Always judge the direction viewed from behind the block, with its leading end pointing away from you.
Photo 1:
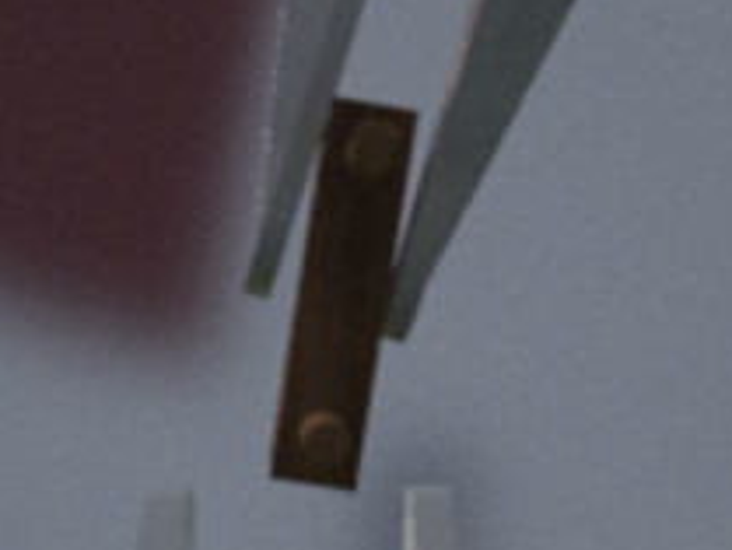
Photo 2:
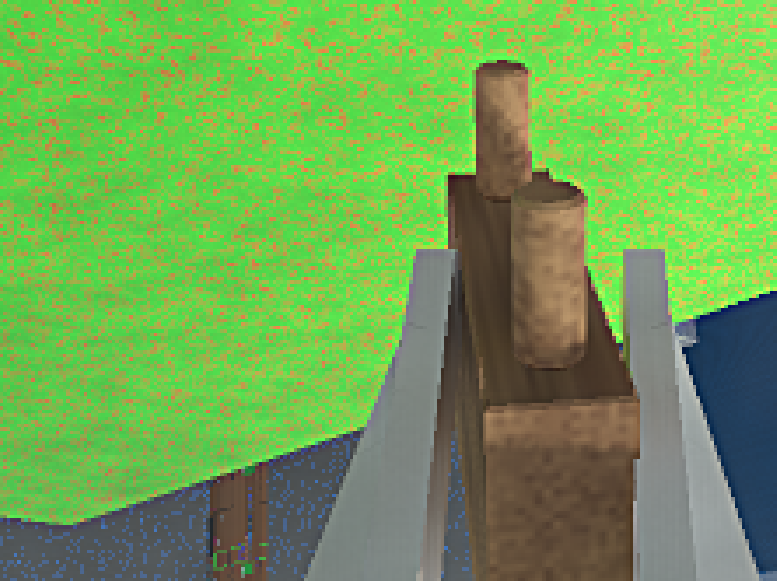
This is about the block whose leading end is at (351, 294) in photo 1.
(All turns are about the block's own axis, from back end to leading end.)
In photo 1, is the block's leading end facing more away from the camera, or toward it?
Toward

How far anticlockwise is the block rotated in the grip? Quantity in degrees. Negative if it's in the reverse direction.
-9
